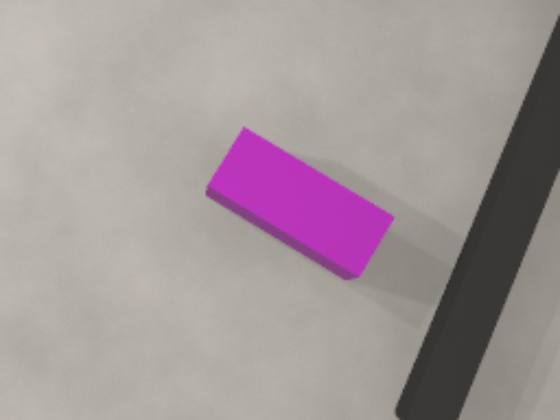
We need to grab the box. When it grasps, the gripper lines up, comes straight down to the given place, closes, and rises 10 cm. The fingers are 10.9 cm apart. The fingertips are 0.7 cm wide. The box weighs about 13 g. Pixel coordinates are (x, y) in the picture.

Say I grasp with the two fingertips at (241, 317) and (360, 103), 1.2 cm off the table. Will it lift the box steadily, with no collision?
Yes
